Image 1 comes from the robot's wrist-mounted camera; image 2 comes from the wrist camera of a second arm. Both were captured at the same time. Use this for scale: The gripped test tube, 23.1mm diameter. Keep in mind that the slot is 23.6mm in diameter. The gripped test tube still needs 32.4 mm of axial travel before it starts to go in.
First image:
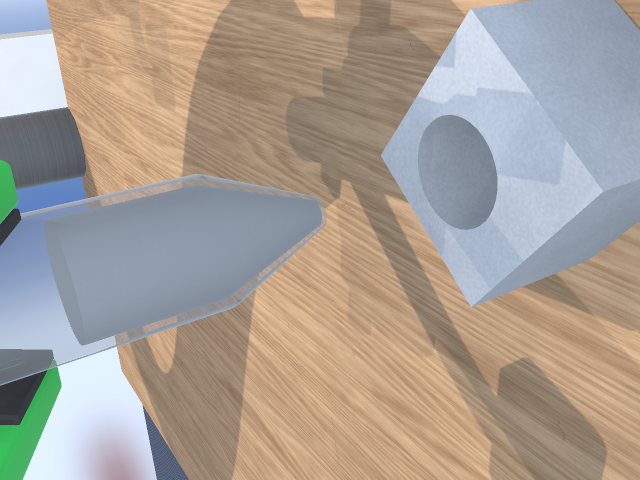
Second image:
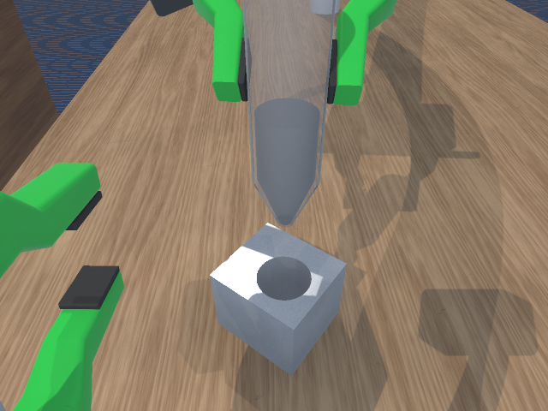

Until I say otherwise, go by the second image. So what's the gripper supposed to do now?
It's lined up and straight, so push it straight in.
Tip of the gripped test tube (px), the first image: (318, 212)
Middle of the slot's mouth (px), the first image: (454, 173)
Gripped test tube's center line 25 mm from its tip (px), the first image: (188, 248)
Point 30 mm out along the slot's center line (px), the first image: (329, 207)
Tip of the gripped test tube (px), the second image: (285, 222)
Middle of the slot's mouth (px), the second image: (283, 277)
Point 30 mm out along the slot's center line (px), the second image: (284, 226)
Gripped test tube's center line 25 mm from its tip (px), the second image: (286, 167)
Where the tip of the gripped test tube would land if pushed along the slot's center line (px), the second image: (284, 277)
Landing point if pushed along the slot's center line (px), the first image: (454, 174)
